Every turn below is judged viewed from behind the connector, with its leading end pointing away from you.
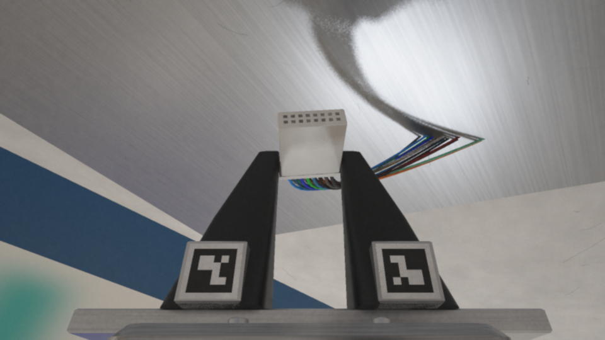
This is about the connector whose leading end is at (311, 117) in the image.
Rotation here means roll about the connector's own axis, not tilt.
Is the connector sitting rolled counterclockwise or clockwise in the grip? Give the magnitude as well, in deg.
6° clockwise
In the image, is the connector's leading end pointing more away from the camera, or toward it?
Toward
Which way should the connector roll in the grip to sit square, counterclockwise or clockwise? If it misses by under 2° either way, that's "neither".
Counterclockwise
